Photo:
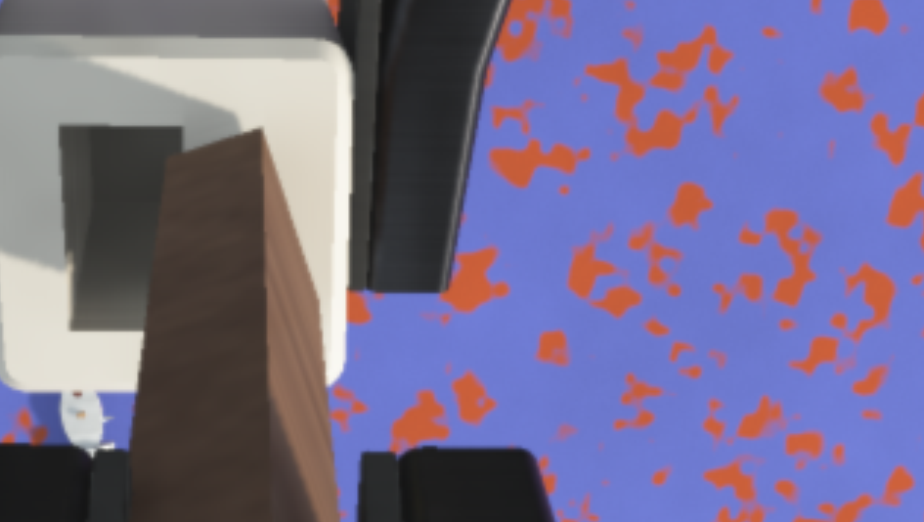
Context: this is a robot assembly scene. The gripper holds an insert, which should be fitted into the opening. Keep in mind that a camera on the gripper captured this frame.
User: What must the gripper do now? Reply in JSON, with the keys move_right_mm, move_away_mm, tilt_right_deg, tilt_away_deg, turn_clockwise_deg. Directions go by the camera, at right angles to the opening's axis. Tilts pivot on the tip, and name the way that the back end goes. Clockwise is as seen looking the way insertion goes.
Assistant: {"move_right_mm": -11.2, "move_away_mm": 0.8, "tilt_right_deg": 1, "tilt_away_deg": -3, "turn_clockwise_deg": 19}
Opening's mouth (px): (124, 231)
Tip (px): (244, 230)
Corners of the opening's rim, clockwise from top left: (58, 124), (183, 126), (187, 331), (69, 331)
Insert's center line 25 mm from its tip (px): (244, 333)
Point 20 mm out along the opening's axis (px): (116, 301)
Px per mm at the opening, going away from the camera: 10.5
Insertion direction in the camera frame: [-0.07, -0.50, 0.86]
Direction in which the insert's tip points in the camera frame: [-0.04, -0.54, 0.84]
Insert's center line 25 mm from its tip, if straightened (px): (252, 320)
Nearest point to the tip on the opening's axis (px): (124, 234)
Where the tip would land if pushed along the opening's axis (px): (244, 227)
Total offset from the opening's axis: 11 mm
